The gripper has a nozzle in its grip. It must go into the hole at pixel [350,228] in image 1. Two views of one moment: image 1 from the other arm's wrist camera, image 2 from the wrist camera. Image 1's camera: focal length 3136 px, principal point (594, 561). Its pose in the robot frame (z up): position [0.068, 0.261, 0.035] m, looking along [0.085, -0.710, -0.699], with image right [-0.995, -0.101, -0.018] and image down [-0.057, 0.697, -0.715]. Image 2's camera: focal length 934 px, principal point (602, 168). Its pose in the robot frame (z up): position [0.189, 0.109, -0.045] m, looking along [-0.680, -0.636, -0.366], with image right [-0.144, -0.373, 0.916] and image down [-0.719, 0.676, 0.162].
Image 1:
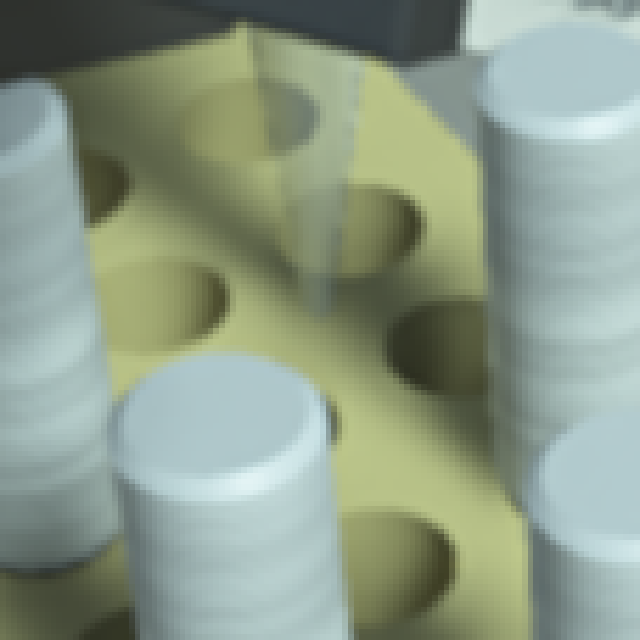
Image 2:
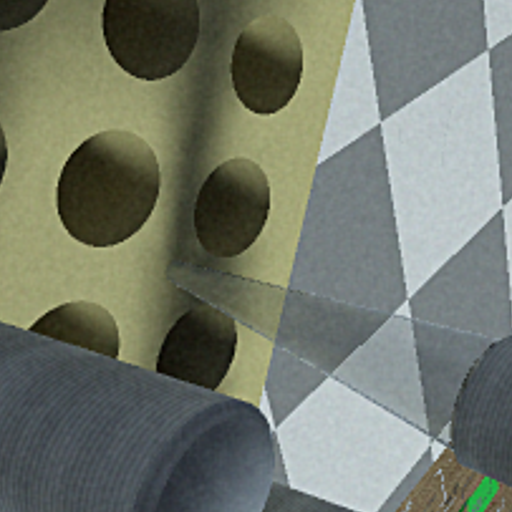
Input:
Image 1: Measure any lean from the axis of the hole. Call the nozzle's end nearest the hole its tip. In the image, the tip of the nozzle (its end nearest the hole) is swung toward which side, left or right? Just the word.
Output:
left

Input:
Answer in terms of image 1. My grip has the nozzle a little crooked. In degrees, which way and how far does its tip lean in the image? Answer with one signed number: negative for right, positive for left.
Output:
3°

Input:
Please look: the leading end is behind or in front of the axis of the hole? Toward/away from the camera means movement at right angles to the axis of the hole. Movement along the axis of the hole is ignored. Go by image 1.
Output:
in front

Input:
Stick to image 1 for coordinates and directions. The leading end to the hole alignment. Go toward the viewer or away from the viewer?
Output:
away

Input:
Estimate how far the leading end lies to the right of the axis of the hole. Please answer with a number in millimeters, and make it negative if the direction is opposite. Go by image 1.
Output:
-3

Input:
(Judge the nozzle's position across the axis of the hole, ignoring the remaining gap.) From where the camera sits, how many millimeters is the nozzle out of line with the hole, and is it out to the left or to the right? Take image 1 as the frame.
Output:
3 mm, to the left

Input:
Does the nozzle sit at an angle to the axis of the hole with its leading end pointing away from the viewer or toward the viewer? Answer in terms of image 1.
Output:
away
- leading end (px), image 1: (319, 308)
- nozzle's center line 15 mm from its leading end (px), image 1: (313, 172)
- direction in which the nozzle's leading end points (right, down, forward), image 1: [-0.04, 0.66, 0.75]
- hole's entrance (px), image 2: (234, 207)
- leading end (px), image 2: (173, 270)
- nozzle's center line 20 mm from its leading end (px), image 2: (306, 324)
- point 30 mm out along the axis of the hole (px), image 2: (438, 254)
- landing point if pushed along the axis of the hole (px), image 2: (172, 270)
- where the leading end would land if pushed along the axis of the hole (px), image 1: (319, 311)
